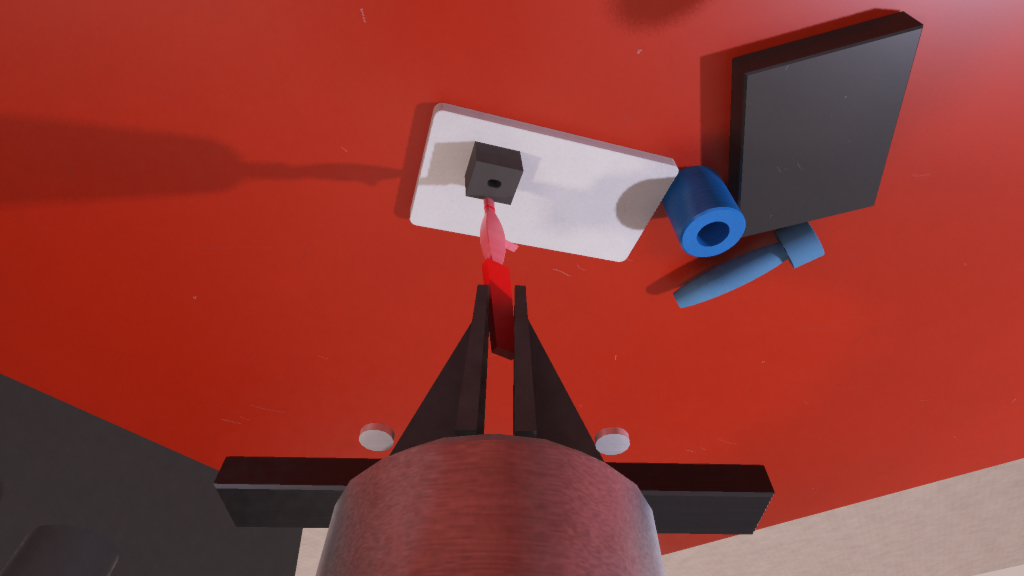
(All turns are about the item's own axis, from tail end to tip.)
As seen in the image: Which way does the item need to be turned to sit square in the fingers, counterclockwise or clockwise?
Counterclockwise
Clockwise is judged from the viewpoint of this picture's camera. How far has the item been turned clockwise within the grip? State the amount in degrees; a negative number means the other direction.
32
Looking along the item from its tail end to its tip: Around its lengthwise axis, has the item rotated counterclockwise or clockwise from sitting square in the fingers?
Clockwise
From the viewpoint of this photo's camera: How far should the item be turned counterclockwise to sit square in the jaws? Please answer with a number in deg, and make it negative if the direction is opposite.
32
